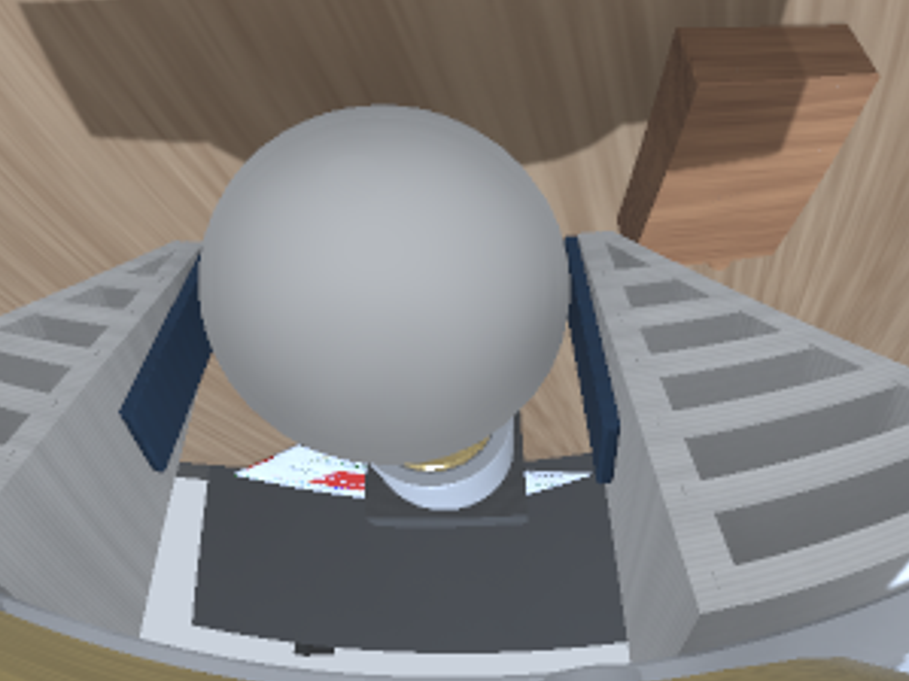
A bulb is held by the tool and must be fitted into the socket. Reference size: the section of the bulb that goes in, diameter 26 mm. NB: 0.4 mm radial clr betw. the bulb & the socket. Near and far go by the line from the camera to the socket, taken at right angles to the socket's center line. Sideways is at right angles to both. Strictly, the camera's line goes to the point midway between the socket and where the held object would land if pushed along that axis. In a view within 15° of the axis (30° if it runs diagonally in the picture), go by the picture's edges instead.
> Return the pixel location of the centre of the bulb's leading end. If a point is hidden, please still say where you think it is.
(430, 410)
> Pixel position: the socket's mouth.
(430, 412)
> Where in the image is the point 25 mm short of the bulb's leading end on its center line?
(413, 367)
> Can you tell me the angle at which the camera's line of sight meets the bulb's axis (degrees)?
17.9
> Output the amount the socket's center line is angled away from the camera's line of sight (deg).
17.7
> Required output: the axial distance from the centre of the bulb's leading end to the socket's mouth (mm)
8
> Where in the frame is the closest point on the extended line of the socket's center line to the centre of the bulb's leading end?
(426, 401)
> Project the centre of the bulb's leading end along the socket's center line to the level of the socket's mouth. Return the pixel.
(434, 421)
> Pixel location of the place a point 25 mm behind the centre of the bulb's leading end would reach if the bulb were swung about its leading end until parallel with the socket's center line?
(413, 367)
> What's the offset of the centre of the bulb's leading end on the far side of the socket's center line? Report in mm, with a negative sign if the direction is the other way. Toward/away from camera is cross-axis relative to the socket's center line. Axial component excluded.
-2
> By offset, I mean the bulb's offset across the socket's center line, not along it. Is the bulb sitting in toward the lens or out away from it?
in
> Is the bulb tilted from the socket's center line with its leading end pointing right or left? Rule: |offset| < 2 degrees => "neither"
neither
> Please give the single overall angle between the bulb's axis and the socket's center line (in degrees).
0.0
